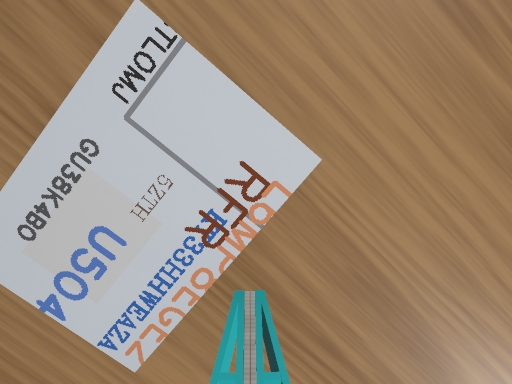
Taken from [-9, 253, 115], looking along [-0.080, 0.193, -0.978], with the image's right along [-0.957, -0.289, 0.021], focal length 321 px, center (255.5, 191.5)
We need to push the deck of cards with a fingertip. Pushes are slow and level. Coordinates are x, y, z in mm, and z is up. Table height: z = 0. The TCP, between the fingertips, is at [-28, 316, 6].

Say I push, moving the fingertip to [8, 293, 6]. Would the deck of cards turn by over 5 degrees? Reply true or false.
false

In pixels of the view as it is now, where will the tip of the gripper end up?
[168, 219]
